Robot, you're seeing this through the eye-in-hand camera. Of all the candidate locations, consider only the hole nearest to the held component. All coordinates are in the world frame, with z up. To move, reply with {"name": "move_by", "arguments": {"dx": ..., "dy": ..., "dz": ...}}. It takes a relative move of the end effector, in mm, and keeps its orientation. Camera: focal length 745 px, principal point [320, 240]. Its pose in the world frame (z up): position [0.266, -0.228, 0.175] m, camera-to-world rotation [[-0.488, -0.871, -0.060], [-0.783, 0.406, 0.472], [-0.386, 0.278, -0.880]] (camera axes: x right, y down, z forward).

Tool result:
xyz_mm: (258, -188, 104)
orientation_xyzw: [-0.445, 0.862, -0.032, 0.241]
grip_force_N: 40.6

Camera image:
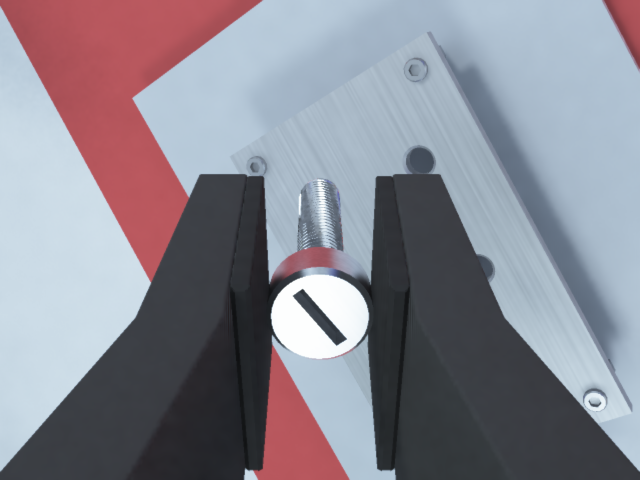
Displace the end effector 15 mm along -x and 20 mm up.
{"name": "move_by", "arguments": {"dx": -15, "dy": 0, "dz": 20}}

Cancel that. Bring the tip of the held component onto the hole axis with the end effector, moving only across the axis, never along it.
{"name": "move_by", "arguments": {"dx": -4, "dy": 3, "dz": 0}}
